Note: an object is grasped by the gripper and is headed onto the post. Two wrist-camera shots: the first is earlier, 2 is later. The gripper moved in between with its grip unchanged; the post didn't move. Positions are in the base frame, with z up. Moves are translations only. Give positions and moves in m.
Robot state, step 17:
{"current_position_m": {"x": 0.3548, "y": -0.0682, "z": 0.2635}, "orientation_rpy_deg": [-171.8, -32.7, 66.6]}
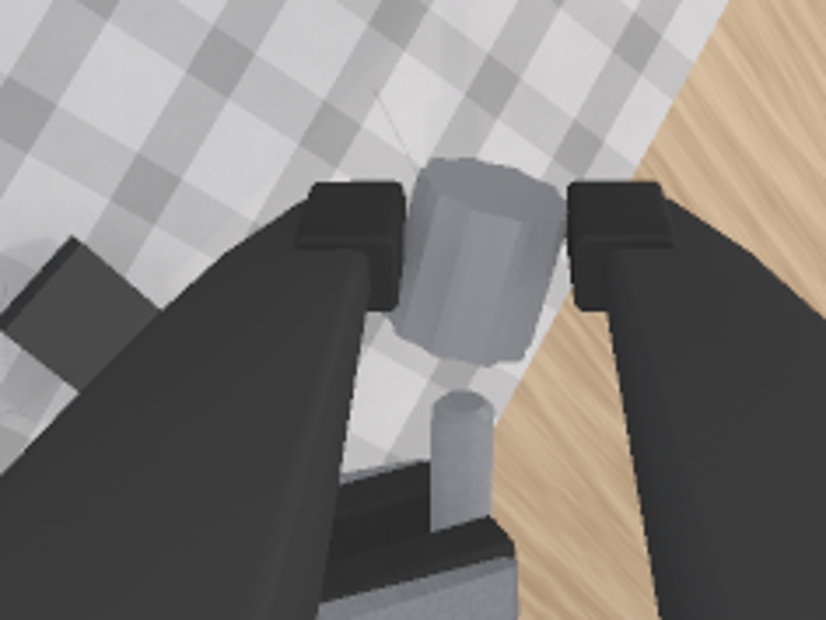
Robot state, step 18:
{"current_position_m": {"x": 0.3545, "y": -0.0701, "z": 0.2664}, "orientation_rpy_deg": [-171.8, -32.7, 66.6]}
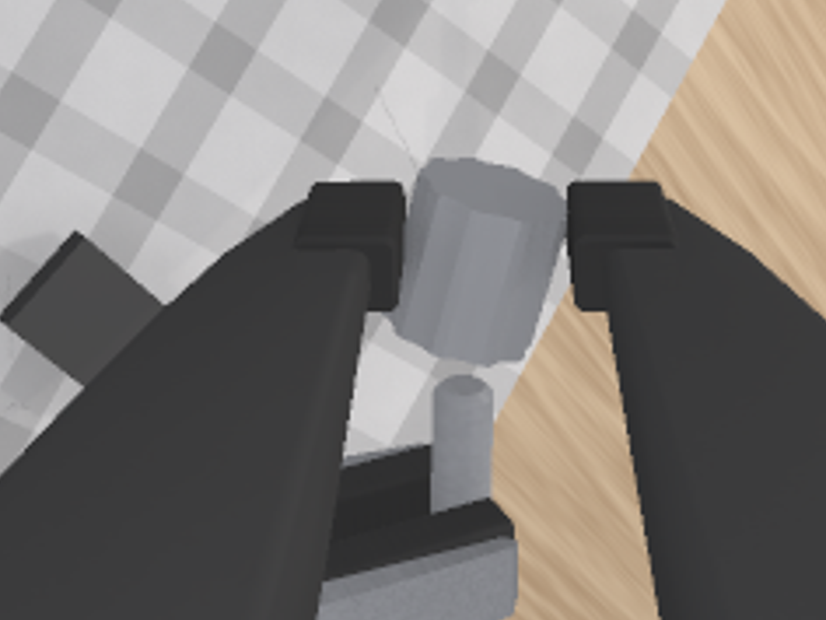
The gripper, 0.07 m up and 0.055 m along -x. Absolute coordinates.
{"x": 0.2995, "y": -0.0701, "z": 0.3364}
